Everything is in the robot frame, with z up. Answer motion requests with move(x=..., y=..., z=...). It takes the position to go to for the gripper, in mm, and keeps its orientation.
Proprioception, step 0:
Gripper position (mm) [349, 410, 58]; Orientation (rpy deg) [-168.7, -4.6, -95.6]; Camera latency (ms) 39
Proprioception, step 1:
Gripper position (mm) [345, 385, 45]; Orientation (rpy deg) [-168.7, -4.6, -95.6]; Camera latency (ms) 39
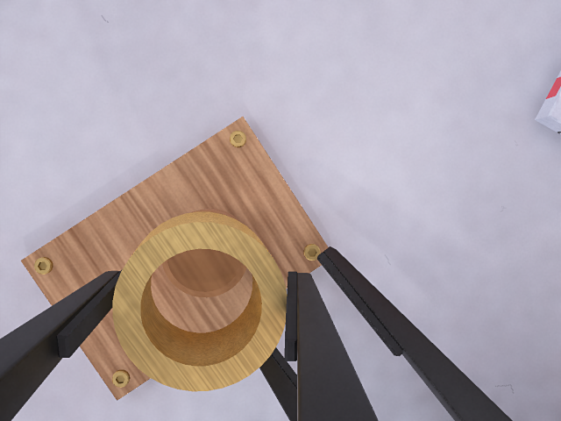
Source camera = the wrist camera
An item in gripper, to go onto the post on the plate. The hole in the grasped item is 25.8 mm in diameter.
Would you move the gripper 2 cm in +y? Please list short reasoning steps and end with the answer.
Now at [345, 385, 45]
Move by [0, 20, 0]
x: 345 + 0 = 345
y: 385 + 20 = 405
z: 45 + 0 = 45
Answer: move(x=345, y=405, z=45)
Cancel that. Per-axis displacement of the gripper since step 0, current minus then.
[-4, -25, -13]
